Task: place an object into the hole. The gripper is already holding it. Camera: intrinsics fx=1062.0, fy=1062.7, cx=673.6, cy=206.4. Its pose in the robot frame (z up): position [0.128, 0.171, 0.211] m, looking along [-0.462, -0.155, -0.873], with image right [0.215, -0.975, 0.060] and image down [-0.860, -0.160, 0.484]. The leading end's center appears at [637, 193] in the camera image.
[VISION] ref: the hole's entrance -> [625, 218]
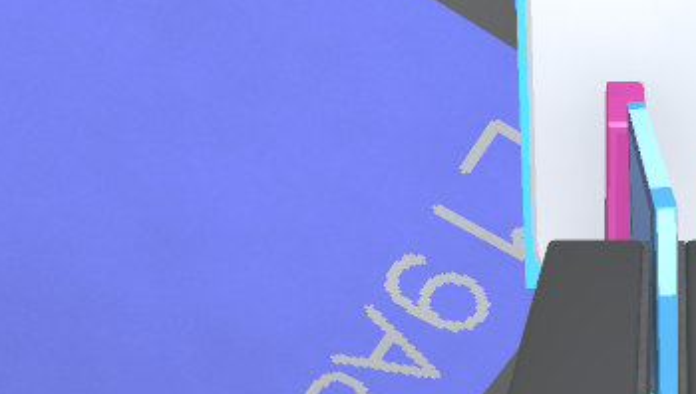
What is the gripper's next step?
Tilt the object's back end 4° left and 5° away from the camera, pivoting on its leading end. Twist it 2° clockwise, as seen from its back end. Shift the object 1.8 mm left and 5.7 mm away from the camera. Then slide it straight in.
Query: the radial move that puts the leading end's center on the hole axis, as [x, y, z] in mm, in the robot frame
[-6.0, 0.4, 0.0]
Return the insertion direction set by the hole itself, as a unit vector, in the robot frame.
[0.00, 0.00, -1.00]
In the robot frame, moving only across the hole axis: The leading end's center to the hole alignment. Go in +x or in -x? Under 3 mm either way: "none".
-x
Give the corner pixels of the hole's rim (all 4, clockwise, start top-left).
[616, 133], [637, 133], [632, 296], [614, 296]
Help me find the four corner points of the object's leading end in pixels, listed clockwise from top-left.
[626, 102], [644, 101], [648, 278], [632, 279]
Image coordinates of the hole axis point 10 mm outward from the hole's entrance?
[626, 258]
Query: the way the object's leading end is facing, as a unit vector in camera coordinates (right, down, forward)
[-0.12, -0.40, 0.91]
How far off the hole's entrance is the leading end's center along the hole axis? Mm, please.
3.9 mm
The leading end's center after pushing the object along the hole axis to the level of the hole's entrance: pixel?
[636, 179]
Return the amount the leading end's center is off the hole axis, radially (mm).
6.0 mm
